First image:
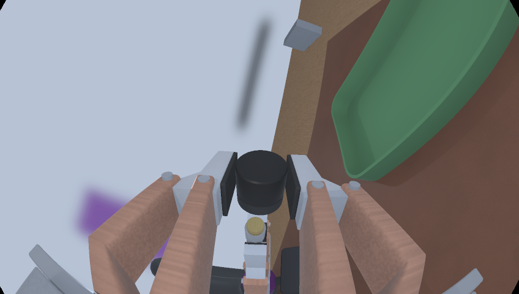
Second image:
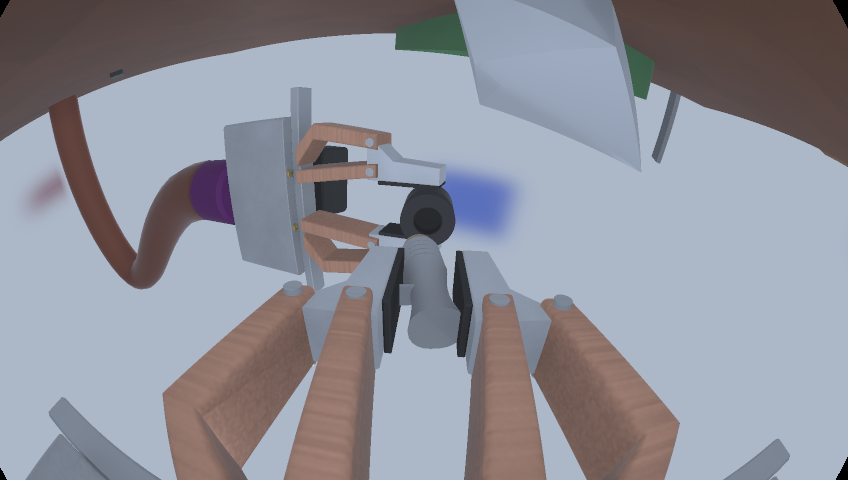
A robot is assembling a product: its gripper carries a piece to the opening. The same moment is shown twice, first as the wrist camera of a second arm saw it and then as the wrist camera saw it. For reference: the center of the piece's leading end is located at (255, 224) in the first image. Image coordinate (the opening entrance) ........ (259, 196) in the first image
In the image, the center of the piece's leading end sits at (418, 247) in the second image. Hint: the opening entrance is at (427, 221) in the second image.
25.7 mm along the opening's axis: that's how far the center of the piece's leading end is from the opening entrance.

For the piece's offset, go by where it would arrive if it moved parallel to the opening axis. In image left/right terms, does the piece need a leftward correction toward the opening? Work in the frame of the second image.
No

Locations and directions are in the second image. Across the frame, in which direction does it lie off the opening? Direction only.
left

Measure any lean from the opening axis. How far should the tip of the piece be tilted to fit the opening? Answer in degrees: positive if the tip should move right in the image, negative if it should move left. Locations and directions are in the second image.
+8.8°

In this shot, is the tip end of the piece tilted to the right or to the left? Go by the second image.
It's tilted to the left.

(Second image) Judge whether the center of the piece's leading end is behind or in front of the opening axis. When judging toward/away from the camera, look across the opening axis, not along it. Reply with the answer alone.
behind

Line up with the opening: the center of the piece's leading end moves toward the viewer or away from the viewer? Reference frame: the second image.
toward
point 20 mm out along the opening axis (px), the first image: (258, 216)
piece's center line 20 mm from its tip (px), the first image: (255, 234)
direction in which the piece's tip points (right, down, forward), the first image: [0.02, -0.74, -0.68]
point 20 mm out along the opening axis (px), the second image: (426, 237)
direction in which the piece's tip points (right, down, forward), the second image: [-0.10, -0.41, 0.91]
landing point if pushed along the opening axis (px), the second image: (421, 225)
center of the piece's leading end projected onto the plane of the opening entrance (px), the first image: (256, 200)

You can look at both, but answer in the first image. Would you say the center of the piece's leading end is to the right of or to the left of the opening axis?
left

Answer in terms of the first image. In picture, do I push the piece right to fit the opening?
Yes
